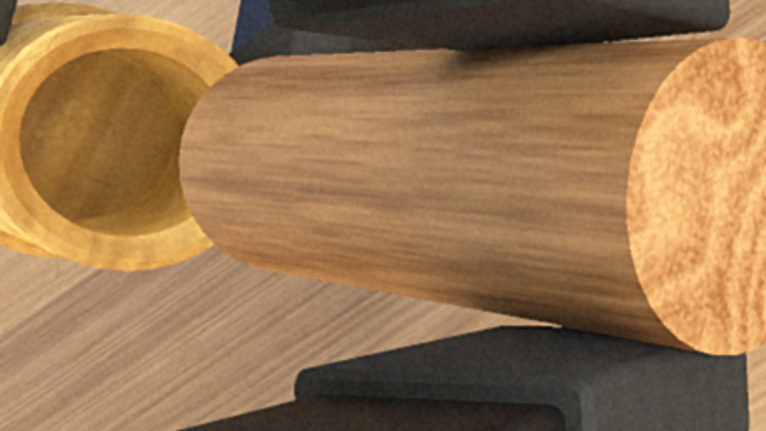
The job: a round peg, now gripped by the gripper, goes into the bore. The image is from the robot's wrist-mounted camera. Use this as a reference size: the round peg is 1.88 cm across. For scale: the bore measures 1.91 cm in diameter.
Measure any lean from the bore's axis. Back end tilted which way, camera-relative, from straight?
Away from the camera.
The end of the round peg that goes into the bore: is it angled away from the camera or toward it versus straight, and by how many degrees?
Toward the camera, 4.3°
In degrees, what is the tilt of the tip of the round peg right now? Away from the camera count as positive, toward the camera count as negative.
-4.3°
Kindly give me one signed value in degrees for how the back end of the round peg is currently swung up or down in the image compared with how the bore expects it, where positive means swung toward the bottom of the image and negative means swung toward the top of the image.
-3.0°
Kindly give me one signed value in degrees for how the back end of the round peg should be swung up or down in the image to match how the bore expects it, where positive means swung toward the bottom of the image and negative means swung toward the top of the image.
+3.0°
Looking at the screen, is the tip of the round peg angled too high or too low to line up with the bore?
Too low
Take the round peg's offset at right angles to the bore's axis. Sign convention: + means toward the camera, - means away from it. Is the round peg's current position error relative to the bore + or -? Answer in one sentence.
The error is -.
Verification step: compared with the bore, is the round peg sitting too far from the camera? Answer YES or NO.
YES
